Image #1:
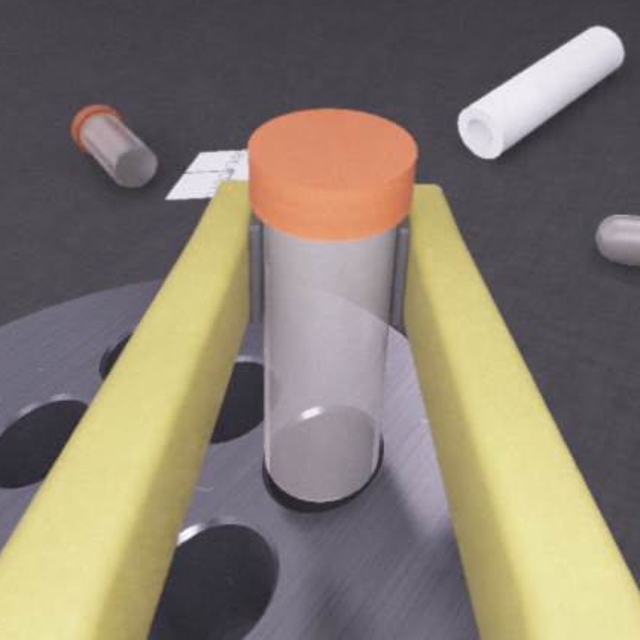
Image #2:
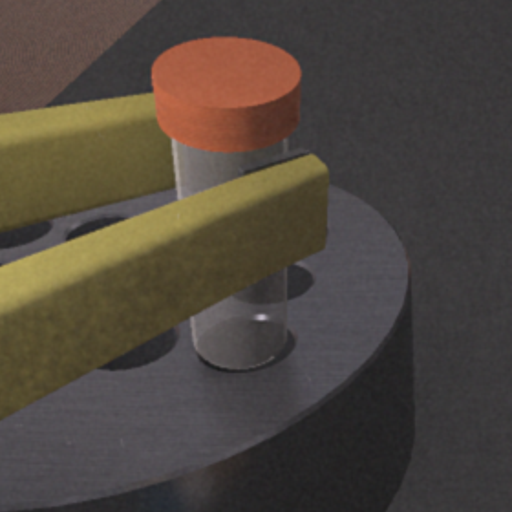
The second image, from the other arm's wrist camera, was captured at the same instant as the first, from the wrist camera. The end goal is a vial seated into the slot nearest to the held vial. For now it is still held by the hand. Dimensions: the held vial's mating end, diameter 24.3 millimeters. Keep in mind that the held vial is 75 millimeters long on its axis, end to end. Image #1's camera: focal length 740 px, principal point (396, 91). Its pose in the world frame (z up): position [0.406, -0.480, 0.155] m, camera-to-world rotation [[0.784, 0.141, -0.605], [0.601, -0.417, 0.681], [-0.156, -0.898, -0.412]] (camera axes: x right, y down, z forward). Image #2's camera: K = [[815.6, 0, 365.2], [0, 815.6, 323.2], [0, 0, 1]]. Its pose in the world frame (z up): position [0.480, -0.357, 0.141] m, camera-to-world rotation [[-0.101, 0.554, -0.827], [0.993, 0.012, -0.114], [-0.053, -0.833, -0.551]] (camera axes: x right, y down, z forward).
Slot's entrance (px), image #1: (323, 454)
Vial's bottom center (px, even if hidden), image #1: (322, 453)
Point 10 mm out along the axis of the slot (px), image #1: (313, 422)
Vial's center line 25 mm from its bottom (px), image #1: (325, 364)
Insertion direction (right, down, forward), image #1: [0.16, 0.90, 0.41]
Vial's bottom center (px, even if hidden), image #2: (240, 337)
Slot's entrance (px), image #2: (246, 342)
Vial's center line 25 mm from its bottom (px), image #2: (236, 264)
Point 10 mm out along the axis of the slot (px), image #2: (241, 310)
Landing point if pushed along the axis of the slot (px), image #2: (241, 345)
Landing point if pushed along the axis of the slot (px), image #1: (324, 461)

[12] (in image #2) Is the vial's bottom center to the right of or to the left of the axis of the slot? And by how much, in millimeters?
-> 1.5 mm left

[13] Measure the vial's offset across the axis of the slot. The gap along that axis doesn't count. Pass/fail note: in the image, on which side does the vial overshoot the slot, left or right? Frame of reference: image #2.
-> Left

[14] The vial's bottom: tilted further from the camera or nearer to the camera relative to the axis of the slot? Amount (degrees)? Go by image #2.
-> 12° further

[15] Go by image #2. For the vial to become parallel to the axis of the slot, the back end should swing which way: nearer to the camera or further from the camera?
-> Further

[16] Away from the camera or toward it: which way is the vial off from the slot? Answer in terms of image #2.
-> toward

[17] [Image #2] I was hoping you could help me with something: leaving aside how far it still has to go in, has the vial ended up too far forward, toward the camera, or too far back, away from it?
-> forward

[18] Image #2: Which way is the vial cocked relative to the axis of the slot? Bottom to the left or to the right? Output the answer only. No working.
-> Left

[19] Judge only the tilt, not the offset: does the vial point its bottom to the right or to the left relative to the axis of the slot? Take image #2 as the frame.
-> Left
